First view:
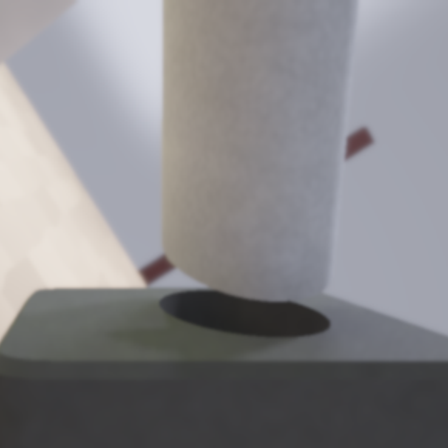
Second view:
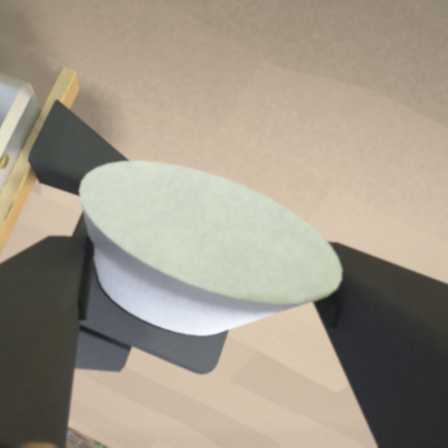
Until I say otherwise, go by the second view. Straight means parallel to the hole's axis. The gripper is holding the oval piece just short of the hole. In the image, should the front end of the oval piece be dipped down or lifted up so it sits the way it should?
up
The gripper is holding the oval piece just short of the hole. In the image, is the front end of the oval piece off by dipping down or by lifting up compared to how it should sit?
down
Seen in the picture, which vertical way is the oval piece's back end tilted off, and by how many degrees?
Up, 6.0°
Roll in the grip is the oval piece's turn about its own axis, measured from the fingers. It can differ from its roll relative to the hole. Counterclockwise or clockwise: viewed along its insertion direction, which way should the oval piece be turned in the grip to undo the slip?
It should be turned counterclockwise in the grip.
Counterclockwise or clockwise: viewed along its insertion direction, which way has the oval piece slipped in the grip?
It has slipped clockwise in the grip.
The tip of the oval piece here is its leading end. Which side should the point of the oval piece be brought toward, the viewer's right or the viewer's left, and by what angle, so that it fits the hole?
The viewer's left, 8.6°
